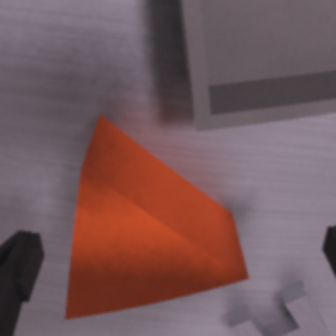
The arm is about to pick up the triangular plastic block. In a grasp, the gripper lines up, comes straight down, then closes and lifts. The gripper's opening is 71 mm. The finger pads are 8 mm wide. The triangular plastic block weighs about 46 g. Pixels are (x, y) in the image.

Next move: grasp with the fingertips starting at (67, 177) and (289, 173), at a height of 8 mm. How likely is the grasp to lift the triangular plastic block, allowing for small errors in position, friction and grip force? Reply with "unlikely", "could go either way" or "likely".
could go either way
